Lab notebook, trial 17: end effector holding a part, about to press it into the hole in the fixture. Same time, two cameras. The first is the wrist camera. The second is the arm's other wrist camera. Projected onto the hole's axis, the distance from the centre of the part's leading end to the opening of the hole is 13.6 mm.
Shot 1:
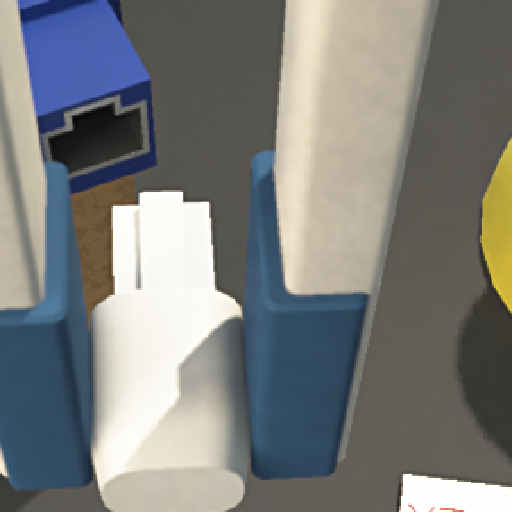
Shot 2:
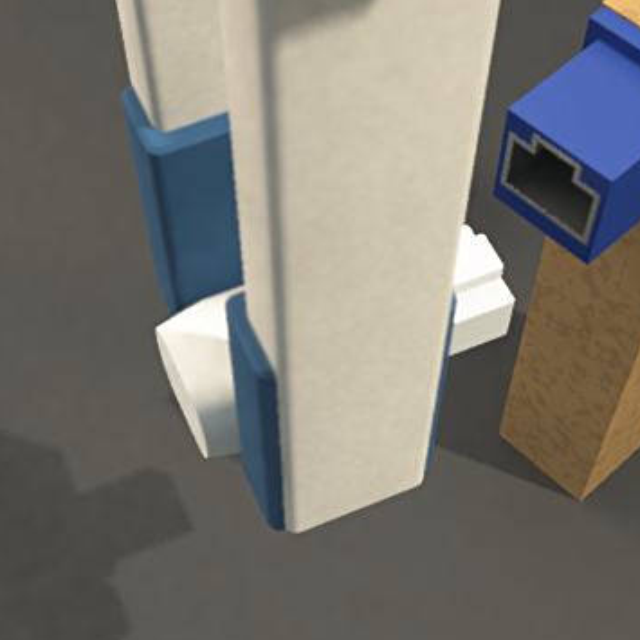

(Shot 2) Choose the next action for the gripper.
Tilt the part's back end 18 degrees toward the bottom of the picture and 9 degrees toward the viewer, pivoting on its tip. Shift the part 4 mm toward the top of the picture. Then push it straight in.
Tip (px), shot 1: (161, 221)
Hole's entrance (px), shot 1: (96, 143)
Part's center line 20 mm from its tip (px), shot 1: (167, 355)
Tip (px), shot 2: (488, 279)
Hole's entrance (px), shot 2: (548, 188)
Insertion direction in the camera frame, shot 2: [0.74, -0.61, 0.29]
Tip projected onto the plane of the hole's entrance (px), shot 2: (566, 214)
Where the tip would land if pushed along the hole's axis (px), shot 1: (122, 146)
